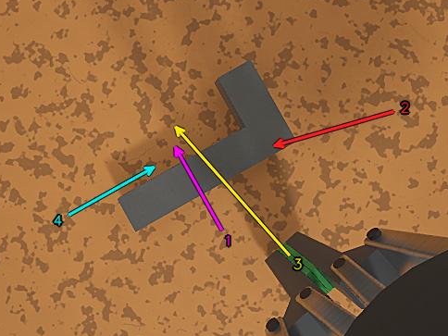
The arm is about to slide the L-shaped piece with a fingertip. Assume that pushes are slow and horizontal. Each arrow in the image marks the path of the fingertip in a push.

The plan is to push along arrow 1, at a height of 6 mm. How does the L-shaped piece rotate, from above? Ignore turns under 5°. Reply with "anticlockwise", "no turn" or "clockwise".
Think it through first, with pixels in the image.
The push goes from (221, 229) to (175, 148).
In the image, it goes mostly up.
The center of mass is at (214, 152).
The push's line passes left of the center of mass.
Pushing up, left of the center of mass, turns it clockwise.
Answer: clockwise
